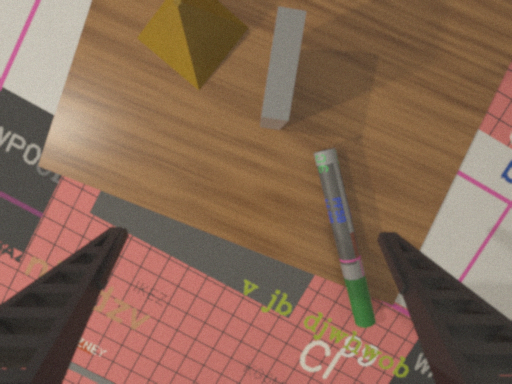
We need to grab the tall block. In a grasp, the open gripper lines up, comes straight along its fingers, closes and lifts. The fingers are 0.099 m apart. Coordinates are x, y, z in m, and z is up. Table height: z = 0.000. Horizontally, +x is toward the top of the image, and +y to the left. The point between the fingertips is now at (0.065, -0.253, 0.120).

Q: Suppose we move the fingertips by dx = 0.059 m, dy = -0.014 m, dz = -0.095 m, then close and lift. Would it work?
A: Yes

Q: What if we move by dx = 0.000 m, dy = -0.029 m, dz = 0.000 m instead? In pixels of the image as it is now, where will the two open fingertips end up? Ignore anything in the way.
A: (200, 231) and (449, 235)

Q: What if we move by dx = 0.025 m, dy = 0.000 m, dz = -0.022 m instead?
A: (144, 166) and (361, 170)
